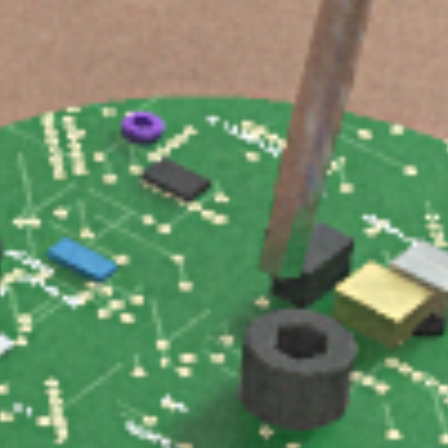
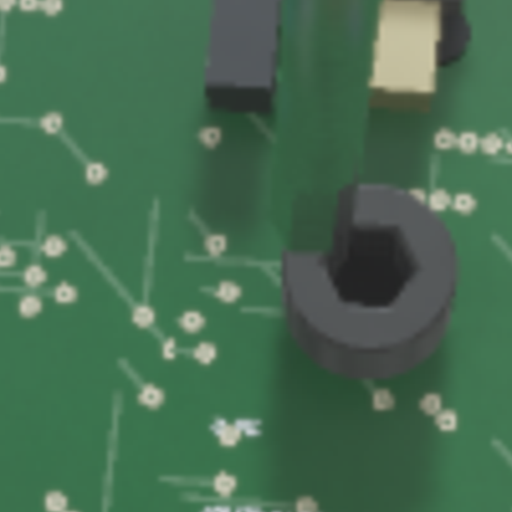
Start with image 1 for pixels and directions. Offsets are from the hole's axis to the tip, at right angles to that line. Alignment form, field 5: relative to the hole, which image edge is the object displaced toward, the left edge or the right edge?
Left edge

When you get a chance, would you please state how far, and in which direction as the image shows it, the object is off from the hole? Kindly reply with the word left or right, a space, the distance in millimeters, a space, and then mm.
left 3.5 mm

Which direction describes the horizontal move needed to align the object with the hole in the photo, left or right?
Right

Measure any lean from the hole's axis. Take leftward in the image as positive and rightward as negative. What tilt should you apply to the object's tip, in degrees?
-6°

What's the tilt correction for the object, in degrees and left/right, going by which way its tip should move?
6° right

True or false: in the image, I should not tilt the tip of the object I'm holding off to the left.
True

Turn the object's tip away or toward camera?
away

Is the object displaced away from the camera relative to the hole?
Yes

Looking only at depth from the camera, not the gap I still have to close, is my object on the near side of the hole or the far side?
It's on the far side.
